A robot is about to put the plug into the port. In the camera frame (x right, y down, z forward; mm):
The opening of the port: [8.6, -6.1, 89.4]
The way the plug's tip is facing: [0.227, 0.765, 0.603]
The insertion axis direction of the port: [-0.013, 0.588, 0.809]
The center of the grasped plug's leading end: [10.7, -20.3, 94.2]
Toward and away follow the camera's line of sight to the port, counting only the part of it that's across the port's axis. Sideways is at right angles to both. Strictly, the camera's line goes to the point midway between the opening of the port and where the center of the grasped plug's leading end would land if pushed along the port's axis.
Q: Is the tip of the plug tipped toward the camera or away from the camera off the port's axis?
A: Toward
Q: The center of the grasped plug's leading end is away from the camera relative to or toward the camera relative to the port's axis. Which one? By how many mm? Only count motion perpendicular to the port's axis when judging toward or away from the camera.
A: 14.5 mm away
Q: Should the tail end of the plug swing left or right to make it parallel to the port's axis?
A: Right
